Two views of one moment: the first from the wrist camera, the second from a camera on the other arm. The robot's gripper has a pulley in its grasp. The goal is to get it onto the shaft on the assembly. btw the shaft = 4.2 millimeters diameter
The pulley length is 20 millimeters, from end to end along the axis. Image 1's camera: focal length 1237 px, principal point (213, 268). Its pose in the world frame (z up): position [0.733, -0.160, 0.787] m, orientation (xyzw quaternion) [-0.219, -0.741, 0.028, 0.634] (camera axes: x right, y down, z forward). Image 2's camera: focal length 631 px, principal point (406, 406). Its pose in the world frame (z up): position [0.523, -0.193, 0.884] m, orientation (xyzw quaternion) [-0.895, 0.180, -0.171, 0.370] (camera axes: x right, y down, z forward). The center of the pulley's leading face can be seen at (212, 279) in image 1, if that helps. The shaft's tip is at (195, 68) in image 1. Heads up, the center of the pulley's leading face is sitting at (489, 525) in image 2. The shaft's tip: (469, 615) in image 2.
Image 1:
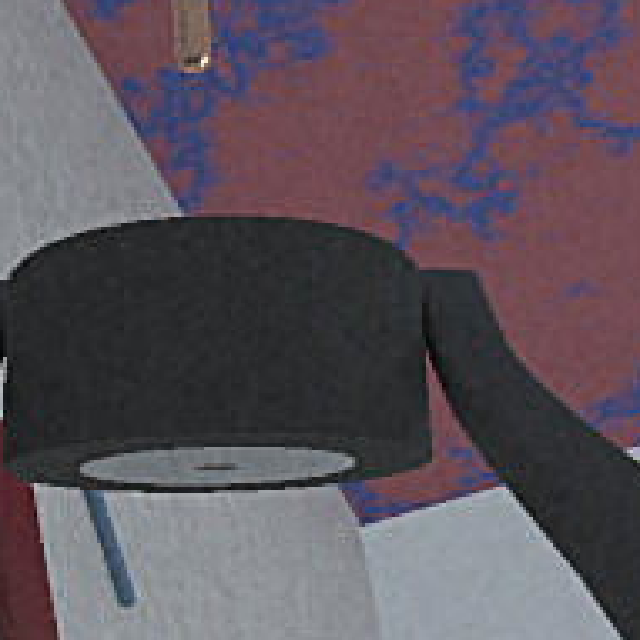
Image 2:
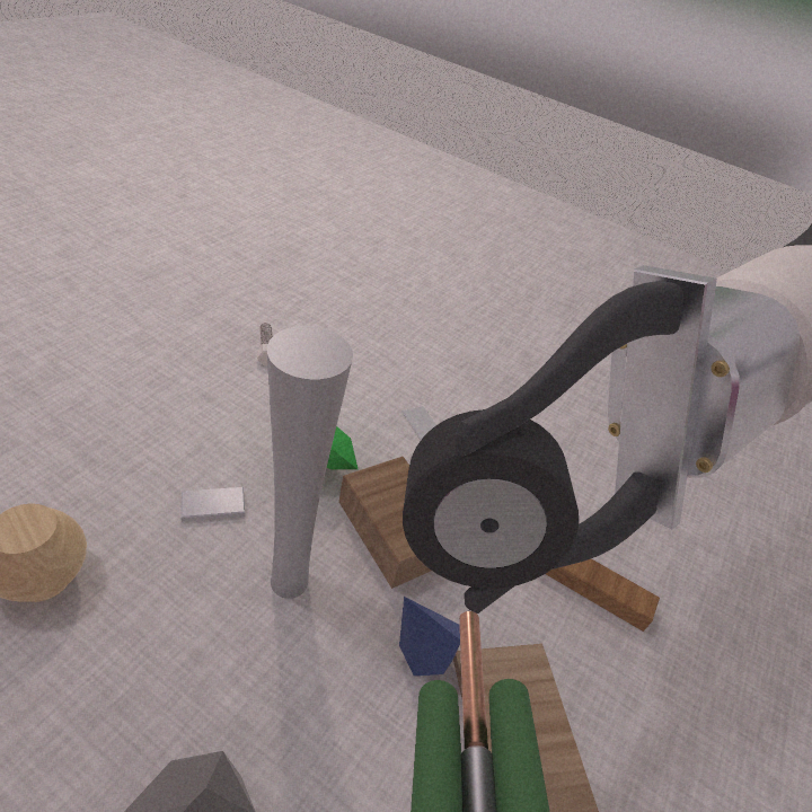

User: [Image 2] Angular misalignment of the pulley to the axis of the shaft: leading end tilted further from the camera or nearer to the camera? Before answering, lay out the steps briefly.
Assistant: Leading end at (489, 525)
20 mm back along its center line: (487, 479)
If it were straight, that would be at (484, 476)
The difference has a component of 3.1 px further from the camera
At about 2.84 px/mm, that's 3.1 / 2.84 = 1.1 mm
Its rear end leans asin(1.1 / 20) = 3° that way, so its leading end points nearer to the camera
Final answer: nearer
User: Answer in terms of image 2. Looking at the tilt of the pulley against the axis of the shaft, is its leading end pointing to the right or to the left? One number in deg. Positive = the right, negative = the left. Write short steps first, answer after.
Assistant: Leading end at (489, 525)
20 mm back along its center line: (487, 479)
If it were straight, that would be at (484, 476)
The difference has a component of 2.5 px to the right
At about 3.62 px/mm, that's 2.5 / 3.62 = 0.7 mm
Its rear end leans asin(0.7 / 20) = 2° that way, so its leading end points to the left
Final answer: -2
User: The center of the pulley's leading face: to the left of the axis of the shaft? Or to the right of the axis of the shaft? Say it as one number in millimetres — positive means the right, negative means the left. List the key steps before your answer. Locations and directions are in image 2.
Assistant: Leading end at (489, 525), shaft at (469, 615)
Gap along the axis ≈ 27.8 mm
Pushed straight on, it lands at (498, 614)
Its miss has a component of 29.9 px to the right
Scale that way ≈ 4.7 px/mm
Offset = 29.9 / 4.7 = 6.4 mm
Final answer: 6.4
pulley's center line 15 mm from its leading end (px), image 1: (216, 415)
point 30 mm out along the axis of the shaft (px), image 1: (215, 312)
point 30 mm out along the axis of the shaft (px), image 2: (463, 520)
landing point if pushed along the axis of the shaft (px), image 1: (193, 46)
